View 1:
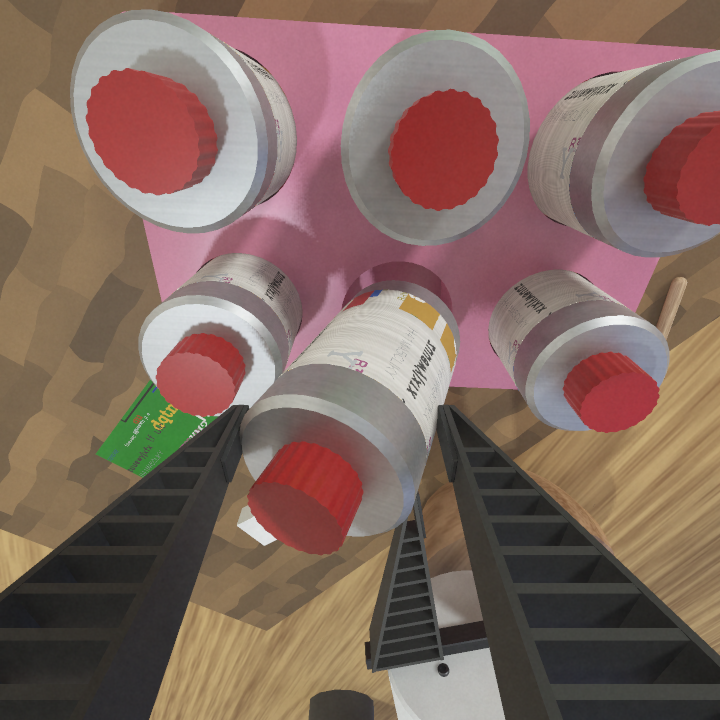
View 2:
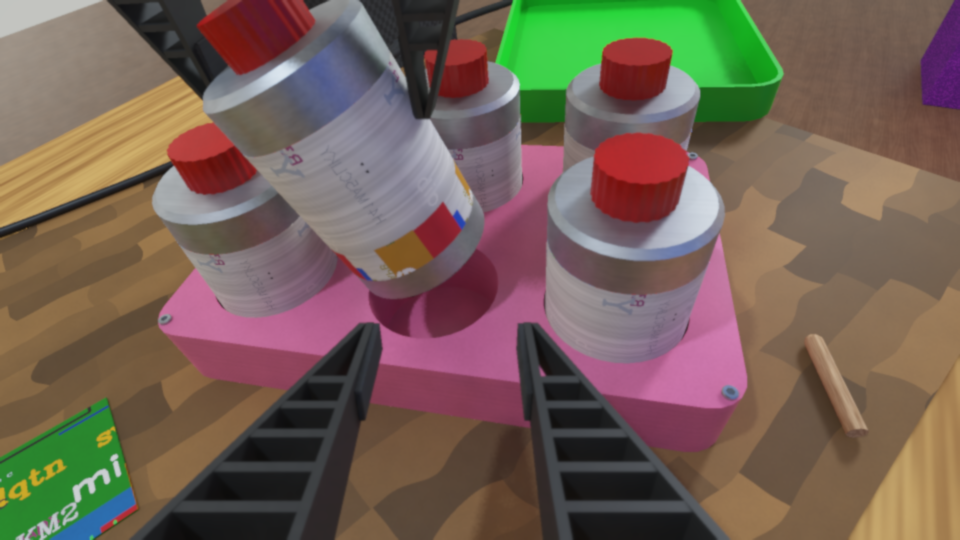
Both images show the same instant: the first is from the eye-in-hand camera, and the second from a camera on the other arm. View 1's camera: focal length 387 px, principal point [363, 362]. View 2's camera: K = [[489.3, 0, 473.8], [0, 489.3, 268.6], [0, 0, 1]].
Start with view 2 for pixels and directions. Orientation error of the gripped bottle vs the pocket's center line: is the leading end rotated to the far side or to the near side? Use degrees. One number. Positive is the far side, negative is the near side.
-5
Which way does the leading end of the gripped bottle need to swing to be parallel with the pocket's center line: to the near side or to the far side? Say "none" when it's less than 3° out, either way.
Far side
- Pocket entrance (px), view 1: [396, 316]
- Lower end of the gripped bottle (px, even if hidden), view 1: [400, 335]
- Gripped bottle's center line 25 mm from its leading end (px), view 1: [380, 370]
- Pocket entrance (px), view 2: [433, 285]
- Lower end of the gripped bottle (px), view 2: [424, 247]
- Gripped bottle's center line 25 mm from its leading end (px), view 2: [384, 192]
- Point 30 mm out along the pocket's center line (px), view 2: [418, 222]
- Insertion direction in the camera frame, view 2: [0.09, 0.69, 0.72]
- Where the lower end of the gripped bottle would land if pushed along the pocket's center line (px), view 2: [433, 284]
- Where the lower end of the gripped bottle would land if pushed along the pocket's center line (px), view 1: [396, 315]
